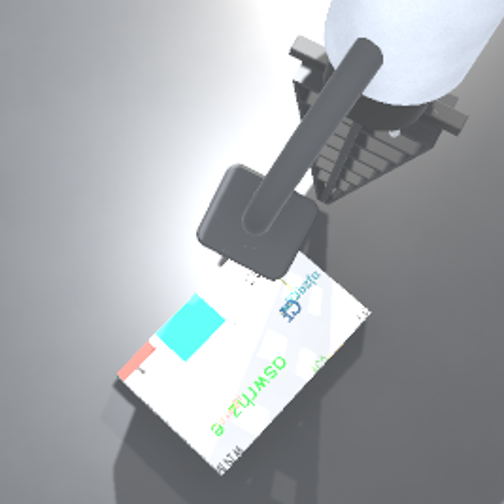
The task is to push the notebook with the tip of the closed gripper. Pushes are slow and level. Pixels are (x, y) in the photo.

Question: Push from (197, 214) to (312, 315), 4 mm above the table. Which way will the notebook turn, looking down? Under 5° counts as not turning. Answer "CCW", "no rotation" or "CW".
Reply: CW
